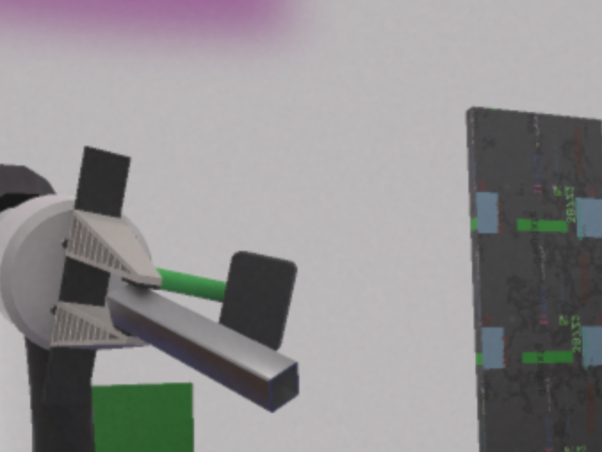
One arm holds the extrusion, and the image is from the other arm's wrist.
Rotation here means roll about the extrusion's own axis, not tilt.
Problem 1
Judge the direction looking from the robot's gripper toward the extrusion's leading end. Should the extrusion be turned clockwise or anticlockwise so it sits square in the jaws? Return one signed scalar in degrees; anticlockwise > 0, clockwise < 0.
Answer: 28
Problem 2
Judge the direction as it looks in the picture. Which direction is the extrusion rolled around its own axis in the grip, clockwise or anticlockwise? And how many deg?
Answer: 28° anticlockwise
